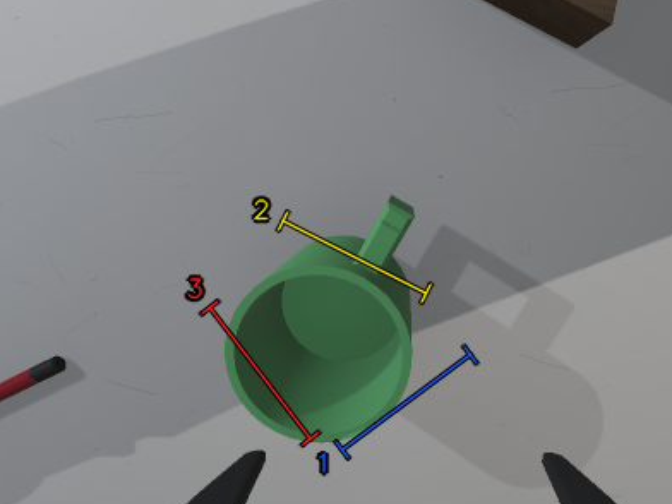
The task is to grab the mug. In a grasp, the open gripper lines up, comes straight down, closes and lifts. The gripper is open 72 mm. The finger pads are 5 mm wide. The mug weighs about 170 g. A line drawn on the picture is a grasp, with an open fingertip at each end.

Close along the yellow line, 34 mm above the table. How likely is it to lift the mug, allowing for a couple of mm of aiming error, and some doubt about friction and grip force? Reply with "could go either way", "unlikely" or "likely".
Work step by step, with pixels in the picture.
Open fingertips: (283, 220) and (426, 293)
Way in: clear.
The fingers overlap it by 41 mm from their tips.
Width at the pads: 28 mm
Once gripped, the pads press on it head-on.
Weight: about 170 g
Center of mass: (341, 309), 25 mm horizontally from the middle of where it's gripped
The pads can hold that.
Answer: likely
